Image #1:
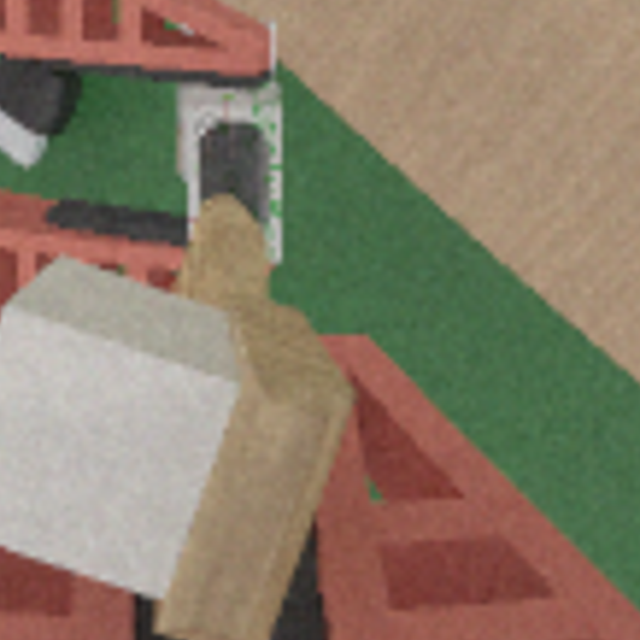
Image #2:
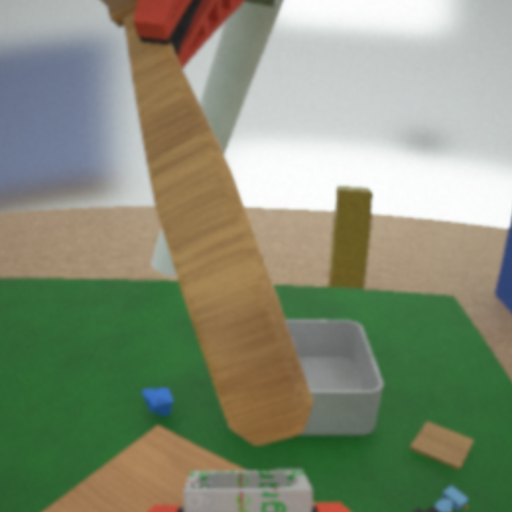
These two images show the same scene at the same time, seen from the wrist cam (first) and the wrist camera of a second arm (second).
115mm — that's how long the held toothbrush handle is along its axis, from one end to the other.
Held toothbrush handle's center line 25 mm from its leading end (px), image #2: [228, 295]

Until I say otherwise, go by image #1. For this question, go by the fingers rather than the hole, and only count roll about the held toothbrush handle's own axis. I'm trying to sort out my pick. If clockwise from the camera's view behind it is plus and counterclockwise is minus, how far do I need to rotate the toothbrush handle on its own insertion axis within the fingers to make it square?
-19°

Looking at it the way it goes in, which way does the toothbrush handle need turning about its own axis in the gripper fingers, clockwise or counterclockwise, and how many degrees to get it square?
19° counterclockwise
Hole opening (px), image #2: [247, 480]

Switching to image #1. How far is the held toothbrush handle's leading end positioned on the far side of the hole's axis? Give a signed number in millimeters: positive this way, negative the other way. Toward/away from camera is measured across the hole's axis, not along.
+5.2

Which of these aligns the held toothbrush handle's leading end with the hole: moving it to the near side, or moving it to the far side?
Near side

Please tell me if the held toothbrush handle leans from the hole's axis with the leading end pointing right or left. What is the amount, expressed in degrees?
1 deg left
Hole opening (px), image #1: [233, 186]

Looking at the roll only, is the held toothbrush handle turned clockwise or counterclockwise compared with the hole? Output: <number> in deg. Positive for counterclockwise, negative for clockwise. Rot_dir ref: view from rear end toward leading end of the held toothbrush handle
-19

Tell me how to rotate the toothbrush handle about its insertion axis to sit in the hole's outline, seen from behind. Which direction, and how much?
Counterclockwise, 19 degrees
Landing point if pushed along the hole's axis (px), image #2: [278, 485]

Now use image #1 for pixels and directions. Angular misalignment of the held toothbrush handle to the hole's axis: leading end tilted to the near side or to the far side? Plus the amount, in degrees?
19 deg to the far side

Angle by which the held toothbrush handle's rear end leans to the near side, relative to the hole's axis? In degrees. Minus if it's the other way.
+19
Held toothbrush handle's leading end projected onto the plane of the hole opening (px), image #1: [208, 225]
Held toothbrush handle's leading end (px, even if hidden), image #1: [209, 252]
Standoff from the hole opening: 8.5 mm
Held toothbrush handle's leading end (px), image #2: [279, 437]
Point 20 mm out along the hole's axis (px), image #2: [246, 367]
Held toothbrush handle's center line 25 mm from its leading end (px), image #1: [212, 273]
